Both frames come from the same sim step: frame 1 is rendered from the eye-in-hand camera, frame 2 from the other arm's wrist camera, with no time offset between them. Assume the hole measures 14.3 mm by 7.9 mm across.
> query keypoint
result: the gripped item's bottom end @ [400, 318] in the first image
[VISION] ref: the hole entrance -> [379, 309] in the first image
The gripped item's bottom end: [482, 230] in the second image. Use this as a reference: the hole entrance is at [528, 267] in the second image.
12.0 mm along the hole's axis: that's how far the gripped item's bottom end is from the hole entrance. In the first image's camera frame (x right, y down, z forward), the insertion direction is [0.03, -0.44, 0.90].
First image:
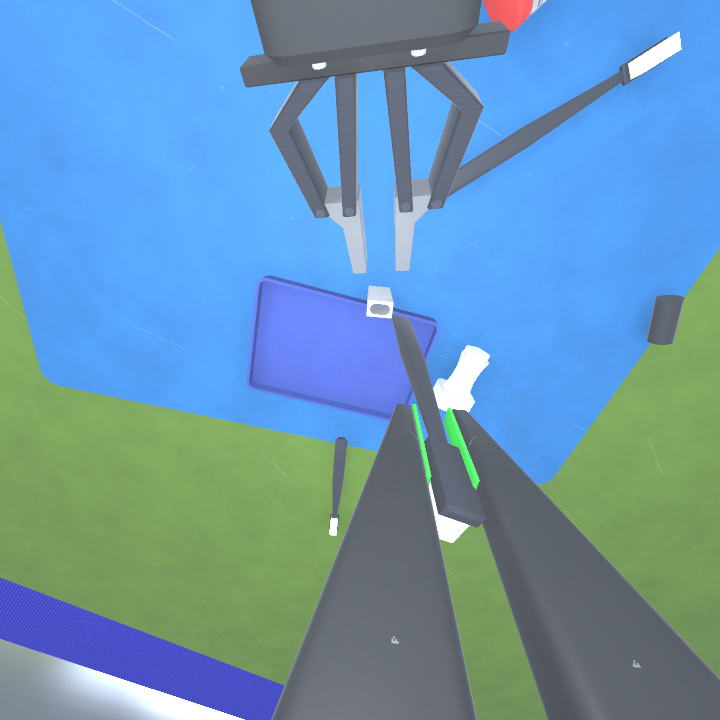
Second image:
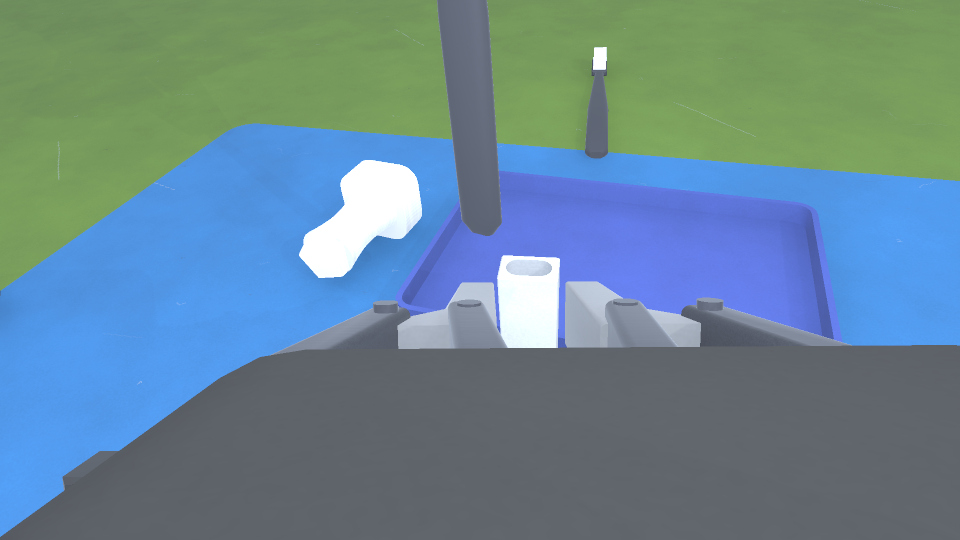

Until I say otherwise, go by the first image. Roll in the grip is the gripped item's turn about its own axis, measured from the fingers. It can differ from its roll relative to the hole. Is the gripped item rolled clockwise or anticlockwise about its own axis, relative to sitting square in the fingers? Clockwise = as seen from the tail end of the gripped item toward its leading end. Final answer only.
Clockwise
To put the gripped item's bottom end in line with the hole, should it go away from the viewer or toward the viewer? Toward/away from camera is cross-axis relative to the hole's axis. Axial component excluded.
Toward
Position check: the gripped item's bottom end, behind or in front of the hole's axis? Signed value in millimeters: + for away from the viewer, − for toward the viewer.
5.9
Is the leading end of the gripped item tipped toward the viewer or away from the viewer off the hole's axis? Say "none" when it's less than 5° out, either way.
none
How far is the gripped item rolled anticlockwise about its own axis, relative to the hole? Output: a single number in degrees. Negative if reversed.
-20
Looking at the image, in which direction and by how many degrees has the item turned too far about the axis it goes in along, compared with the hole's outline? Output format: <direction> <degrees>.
clockwise 20
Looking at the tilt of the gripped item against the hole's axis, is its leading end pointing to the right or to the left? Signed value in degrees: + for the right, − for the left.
-1
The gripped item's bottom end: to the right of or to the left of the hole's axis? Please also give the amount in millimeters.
12.9 mm right
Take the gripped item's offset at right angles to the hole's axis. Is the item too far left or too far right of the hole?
right
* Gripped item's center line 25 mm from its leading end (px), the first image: [404, 331]
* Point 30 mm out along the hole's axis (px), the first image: [381, 323]
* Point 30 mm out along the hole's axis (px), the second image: [527, 183]
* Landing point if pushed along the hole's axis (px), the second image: [485, 262]
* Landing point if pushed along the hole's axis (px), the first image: [399, 313]
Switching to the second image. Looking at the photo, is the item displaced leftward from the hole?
Yes
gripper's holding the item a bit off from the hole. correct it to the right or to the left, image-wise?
to the right
